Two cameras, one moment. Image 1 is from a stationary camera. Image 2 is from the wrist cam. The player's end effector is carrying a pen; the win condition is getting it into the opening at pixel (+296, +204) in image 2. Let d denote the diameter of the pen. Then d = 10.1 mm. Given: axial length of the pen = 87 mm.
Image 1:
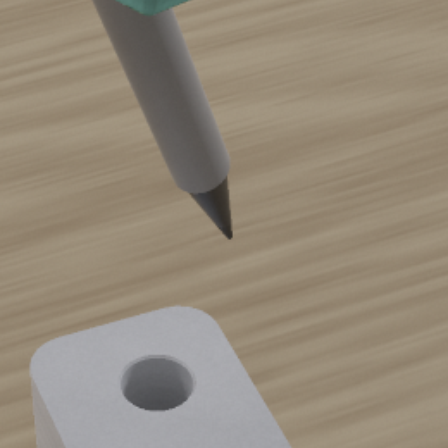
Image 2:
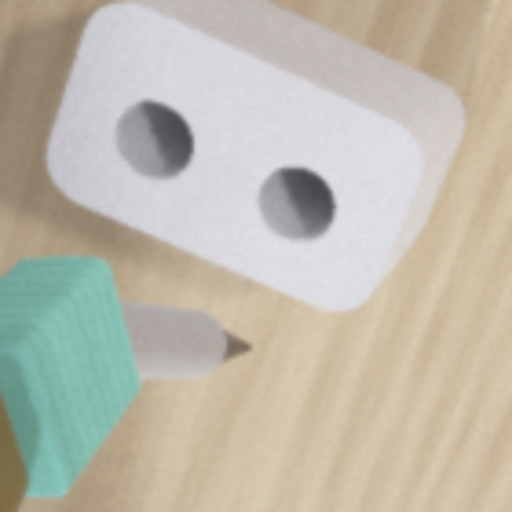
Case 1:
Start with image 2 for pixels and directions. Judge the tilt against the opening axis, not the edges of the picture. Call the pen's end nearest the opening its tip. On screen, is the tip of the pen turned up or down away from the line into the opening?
down

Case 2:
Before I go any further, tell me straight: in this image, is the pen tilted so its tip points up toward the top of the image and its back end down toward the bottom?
No

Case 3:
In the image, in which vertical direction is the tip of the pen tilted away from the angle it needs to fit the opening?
Down

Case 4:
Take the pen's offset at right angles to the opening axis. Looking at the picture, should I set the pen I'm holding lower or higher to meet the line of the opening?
higher

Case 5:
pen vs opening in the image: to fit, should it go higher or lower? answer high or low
high

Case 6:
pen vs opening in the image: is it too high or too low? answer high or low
low
